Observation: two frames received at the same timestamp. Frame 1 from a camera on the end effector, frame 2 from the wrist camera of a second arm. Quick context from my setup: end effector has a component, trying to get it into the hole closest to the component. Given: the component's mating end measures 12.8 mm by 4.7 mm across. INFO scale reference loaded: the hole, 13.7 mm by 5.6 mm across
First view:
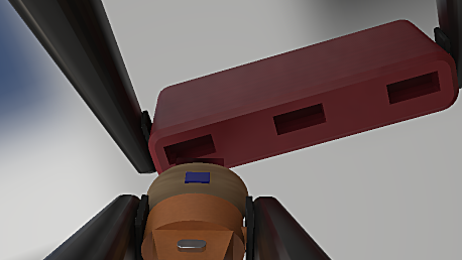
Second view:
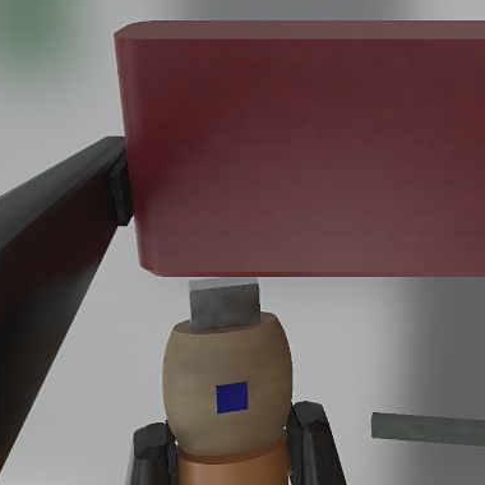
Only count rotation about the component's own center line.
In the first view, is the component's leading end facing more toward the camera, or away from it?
away
